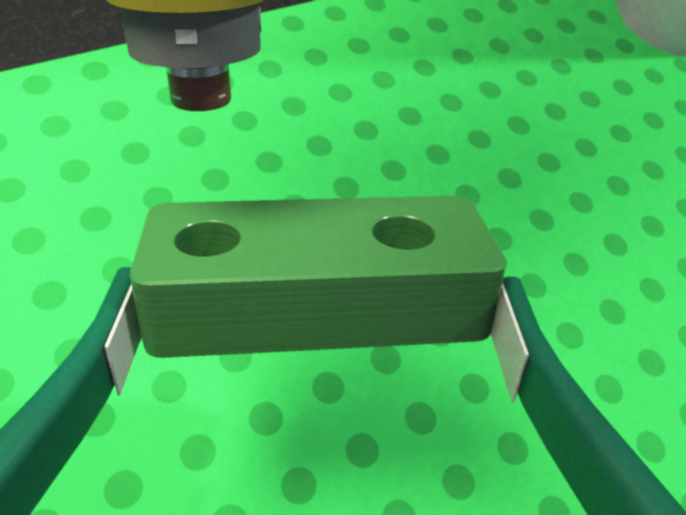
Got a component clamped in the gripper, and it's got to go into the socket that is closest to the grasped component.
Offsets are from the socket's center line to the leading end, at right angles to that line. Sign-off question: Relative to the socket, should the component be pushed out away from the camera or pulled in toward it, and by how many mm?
In toward the camera, 10.1 mm

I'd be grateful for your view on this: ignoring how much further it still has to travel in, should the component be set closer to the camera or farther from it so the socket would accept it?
closer

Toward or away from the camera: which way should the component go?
Toward the camera

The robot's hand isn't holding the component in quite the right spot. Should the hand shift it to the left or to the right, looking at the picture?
It should shift it to the left.
